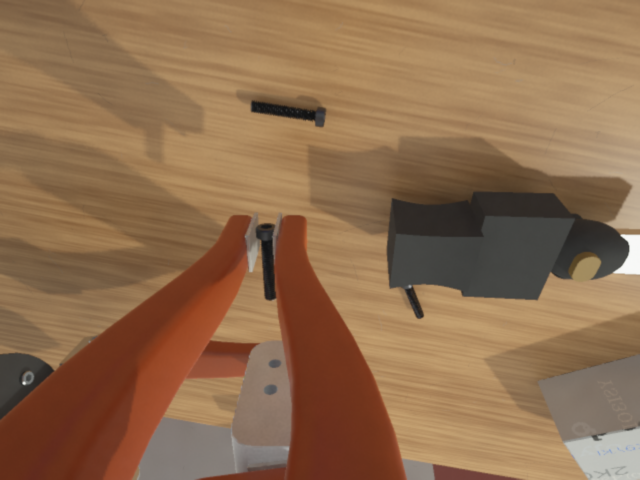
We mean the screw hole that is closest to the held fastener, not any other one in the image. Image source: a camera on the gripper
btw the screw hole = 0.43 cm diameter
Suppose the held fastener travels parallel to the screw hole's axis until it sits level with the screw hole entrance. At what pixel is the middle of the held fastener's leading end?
[274, 363]
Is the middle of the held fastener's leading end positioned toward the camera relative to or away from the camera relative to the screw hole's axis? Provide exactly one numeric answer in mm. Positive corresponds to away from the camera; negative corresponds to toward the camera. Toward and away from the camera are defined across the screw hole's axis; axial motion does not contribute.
0
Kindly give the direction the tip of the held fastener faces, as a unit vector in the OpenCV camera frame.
[0.00, 0.90, 0.43]
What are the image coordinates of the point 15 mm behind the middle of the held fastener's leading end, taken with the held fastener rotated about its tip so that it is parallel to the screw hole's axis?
[268, 252]
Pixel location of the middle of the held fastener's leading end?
[270, 297]
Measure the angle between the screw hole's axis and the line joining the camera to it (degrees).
51 degrees
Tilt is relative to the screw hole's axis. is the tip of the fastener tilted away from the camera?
yes
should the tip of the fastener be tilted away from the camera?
no
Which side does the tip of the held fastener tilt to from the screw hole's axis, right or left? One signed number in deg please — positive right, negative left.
0
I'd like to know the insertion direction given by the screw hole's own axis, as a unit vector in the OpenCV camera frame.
[0.01, 0.93, 0.36]
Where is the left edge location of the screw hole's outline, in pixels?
[268, 364]
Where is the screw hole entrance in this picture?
[274, 363]
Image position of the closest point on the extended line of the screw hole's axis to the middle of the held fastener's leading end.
[270, 297]
